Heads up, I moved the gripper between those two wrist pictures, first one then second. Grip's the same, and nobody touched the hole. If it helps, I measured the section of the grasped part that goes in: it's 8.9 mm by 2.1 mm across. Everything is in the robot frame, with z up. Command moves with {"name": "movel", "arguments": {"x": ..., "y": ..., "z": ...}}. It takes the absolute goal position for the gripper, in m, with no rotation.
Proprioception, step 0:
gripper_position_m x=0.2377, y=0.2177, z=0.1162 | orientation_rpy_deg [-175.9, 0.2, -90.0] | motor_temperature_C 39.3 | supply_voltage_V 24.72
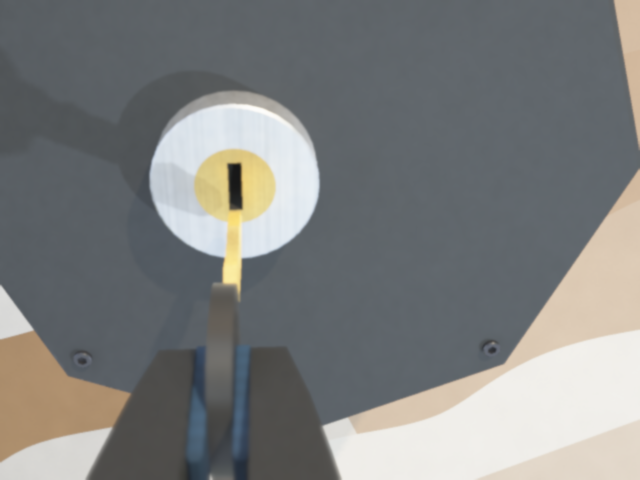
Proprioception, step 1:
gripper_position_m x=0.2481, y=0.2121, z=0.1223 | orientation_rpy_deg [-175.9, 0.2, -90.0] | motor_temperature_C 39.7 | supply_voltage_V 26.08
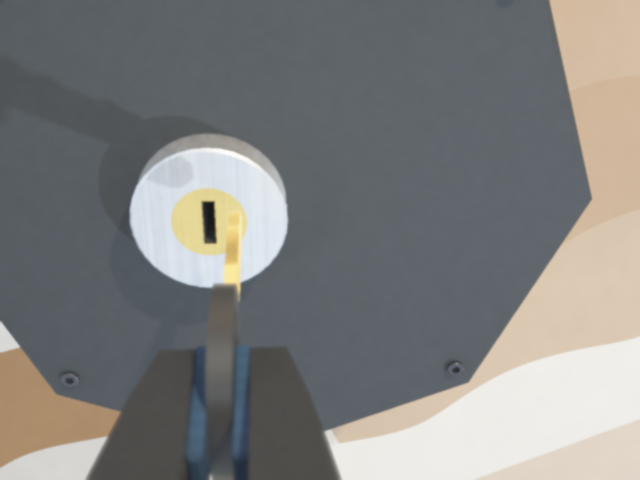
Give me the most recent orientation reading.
[-175.9, 0.2, -90.0]

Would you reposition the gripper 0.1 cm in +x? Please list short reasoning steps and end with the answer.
Now at x=0.2481, y=0.2121, z=0.1223
Move by x=0.0010, y=0.0000, z=0.0000
x: 0.2481 + 0.0010 = 0.2491
y: 0.2121 + 0.0000 = 0.2121
z: 0.1223 + 0.0000 = 0.1223
=> {"name": "movel", "arguments": {"x": 0.2491, "y": 0.2121, "z": 0.1223}}

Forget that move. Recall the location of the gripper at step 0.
x=0.2377, y=0.2177, z=0.1162
